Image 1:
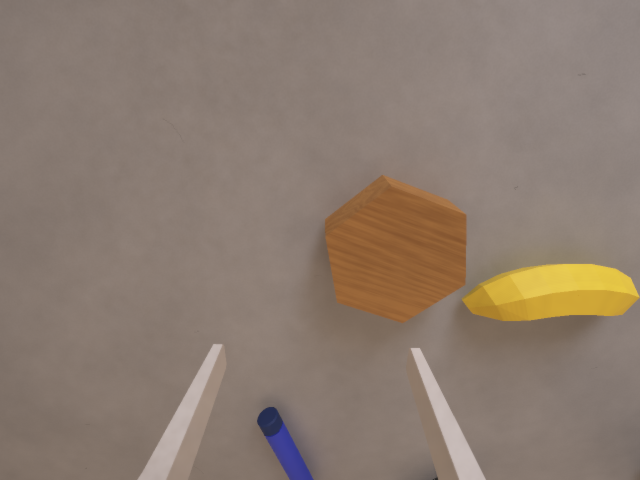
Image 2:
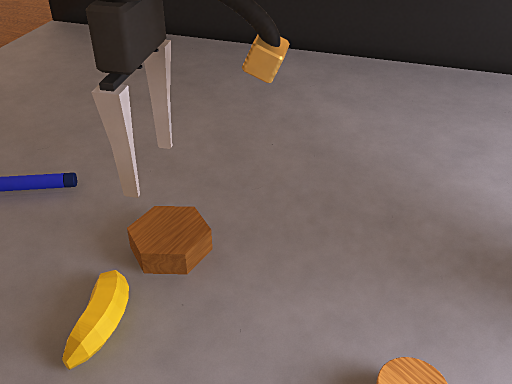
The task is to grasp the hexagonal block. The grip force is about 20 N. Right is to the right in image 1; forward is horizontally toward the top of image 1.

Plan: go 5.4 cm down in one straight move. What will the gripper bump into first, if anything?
The hexagonal block
